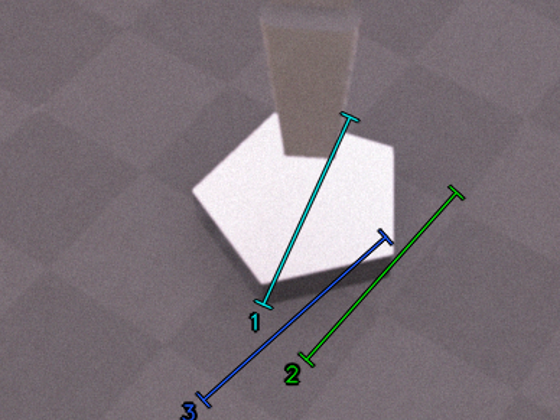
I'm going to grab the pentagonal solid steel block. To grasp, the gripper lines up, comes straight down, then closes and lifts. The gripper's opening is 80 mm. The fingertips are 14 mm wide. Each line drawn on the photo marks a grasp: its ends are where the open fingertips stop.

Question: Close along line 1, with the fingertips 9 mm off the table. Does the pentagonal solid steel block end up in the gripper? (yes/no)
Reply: yes
